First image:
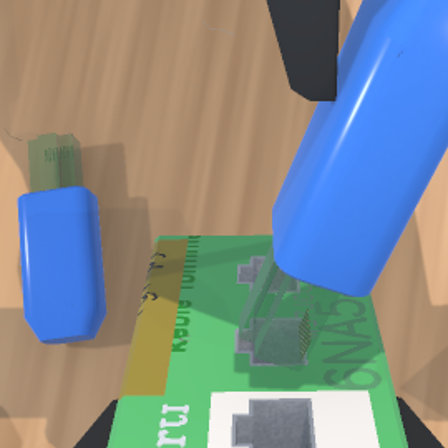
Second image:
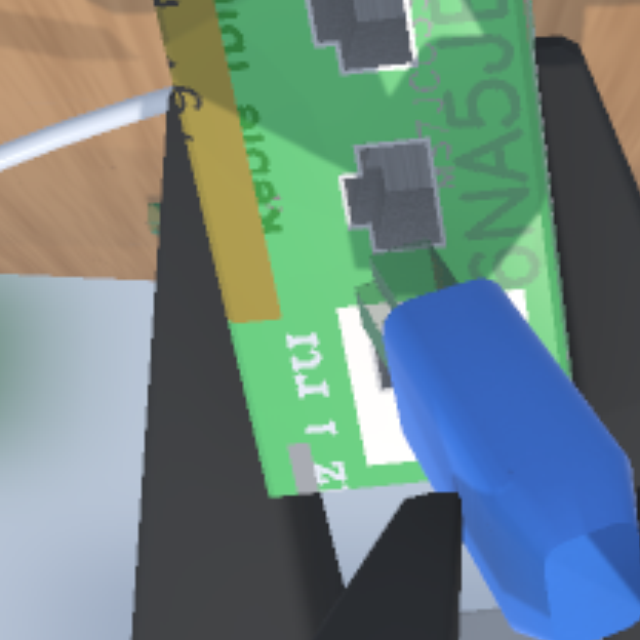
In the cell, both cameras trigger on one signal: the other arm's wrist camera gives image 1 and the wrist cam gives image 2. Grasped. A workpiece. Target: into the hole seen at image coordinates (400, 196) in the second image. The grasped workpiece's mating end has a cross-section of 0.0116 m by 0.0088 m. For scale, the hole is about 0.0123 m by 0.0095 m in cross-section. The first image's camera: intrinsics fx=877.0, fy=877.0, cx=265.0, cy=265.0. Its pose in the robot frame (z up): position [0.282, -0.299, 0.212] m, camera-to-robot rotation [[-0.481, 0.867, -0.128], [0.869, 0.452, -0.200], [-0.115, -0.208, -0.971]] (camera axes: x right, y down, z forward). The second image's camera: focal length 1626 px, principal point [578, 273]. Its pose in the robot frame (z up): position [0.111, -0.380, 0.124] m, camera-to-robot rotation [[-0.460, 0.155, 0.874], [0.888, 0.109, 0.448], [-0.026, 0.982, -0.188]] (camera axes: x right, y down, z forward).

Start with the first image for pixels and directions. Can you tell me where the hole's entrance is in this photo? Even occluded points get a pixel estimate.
[277, 340]
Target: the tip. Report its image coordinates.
[276, 339]
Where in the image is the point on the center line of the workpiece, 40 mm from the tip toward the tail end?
[401, 77]
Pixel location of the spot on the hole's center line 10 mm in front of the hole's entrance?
[277, 281]
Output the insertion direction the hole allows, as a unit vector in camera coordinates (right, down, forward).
[0.00, 0.89, 0.46]
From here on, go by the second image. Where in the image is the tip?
[405, 290]
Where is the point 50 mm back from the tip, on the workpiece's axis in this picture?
[588, 574]
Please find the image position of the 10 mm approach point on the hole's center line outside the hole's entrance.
[394, 238]
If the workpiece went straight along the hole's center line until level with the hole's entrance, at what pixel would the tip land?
[408, 266]
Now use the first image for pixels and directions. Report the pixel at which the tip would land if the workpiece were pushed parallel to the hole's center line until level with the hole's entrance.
[276, 373]
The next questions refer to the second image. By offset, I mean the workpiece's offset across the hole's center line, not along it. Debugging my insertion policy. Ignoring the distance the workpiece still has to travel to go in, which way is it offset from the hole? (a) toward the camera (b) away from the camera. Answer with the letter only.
b
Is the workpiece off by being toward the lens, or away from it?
Away from the lens, 8.4 mm.
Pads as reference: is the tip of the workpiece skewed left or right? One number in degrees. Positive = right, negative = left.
-21
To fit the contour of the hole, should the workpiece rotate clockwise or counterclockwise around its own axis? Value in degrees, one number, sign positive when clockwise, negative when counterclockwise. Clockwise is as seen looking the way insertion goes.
1
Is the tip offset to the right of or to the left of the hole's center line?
right
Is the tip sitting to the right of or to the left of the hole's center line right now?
right
